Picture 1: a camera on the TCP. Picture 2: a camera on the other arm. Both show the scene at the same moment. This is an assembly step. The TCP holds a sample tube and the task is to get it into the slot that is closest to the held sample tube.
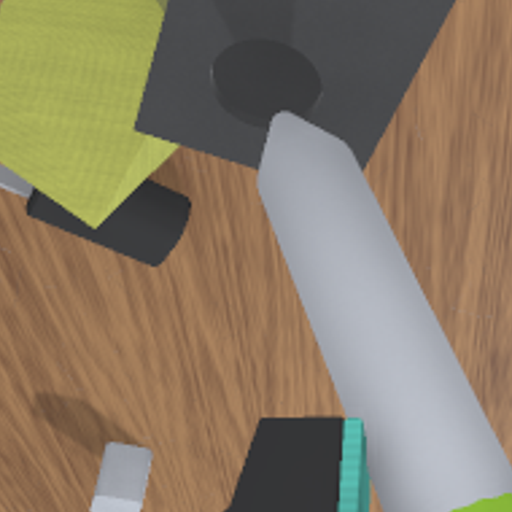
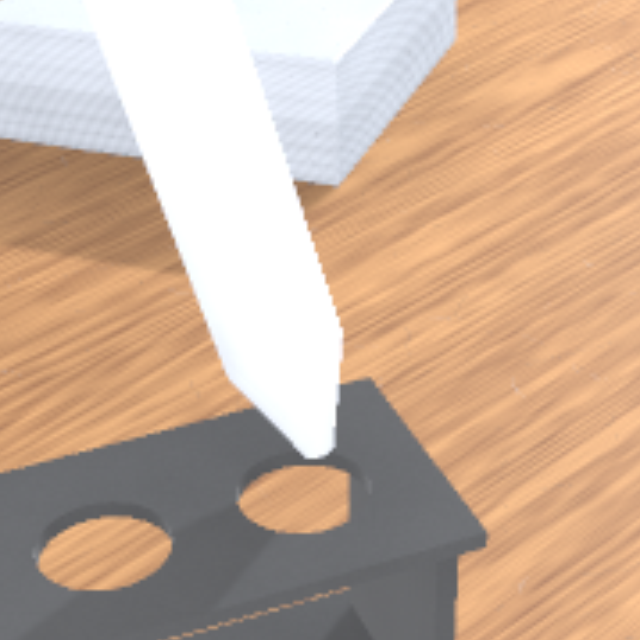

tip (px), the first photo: [283, 121]
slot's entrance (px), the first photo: [266, 86]
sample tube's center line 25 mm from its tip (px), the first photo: [329, 225]
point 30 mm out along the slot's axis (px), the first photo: [242, 227]
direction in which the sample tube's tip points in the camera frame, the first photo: [-0.36, -0.71, 0.60]
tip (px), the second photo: [319, 451]
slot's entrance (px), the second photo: [303, 490]
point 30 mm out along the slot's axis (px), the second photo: [291, 274]
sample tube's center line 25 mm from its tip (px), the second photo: [252, 264]
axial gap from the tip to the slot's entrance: 2 mm
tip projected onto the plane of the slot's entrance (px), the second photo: [320, 464]
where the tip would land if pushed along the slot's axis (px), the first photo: [284, 112]
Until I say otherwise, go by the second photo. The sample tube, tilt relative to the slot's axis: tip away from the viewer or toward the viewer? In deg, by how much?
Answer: 14 degrees toward
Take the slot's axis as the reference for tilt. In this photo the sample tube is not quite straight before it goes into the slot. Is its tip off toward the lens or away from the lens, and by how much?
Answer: Toward the lens, 14°
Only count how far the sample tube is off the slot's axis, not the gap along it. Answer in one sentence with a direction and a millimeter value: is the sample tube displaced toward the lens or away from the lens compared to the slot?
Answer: It is displaced 5 mm away from the lens.
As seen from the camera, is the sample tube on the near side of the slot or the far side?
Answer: far
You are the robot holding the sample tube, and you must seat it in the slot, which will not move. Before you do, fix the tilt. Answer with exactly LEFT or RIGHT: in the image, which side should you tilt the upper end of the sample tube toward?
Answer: RIGHT
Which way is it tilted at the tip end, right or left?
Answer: right
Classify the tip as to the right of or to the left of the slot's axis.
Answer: right
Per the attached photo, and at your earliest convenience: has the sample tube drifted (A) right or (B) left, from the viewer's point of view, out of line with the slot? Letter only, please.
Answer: A
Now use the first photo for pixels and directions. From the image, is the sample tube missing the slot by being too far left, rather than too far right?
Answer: No
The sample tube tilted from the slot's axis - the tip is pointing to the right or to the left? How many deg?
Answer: 20 degrees left
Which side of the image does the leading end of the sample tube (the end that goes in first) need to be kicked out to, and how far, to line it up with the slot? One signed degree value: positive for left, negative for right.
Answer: -20°
